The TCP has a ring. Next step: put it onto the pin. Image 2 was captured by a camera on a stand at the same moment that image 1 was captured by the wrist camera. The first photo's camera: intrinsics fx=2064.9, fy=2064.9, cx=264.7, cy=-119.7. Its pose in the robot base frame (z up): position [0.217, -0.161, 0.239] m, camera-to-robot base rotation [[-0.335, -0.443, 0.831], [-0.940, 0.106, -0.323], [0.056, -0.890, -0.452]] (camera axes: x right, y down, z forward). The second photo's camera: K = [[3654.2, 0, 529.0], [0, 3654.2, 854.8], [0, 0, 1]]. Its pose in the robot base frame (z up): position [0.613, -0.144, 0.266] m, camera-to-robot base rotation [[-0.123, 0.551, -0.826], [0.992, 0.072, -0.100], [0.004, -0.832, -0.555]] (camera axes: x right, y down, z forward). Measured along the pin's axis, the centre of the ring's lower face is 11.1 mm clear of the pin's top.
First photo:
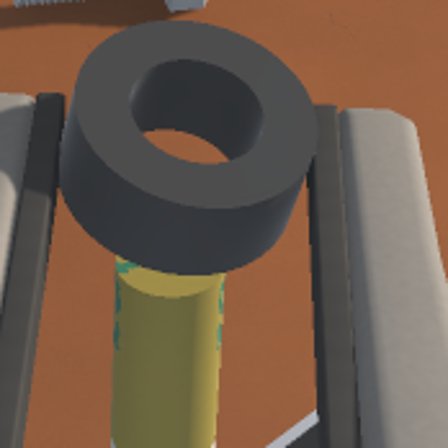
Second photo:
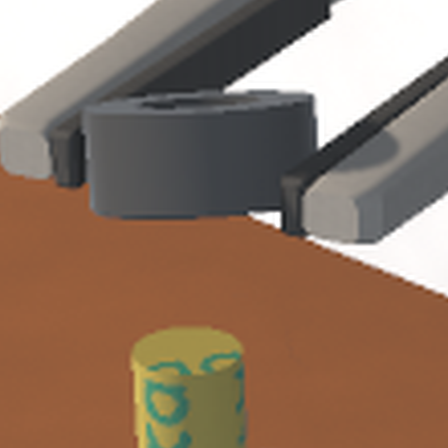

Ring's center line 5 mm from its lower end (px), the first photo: (188, 138)
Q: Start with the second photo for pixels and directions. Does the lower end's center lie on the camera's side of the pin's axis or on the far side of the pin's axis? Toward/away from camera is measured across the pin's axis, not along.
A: Far side
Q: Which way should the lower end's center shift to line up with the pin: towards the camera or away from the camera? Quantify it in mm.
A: Towards, 3.7 mm
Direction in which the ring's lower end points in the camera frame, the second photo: [0.05, 0.96, 0.29]
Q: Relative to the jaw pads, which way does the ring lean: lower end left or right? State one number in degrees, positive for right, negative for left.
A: 10
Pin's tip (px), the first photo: (170, 262)
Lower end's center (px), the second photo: (206, 205)
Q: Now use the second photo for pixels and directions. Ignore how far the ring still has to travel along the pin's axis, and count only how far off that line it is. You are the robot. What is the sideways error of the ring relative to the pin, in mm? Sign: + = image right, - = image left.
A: +2.1 mm
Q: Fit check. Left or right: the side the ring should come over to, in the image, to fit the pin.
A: Left
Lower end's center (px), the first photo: (175, 180)
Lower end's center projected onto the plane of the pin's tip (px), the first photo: (170, 295)
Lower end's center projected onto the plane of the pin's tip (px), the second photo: (212, 330)
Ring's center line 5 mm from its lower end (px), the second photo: (201, 142)
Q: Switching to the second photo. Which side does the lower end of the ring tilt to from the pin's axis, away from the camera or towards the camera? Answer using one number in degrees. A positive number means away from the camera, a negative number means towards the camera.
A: -17
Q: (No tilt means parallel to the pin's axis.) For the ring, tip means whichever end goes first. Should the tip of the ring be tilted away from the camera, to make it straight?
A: Yes
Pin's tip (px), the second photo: (187, 350)
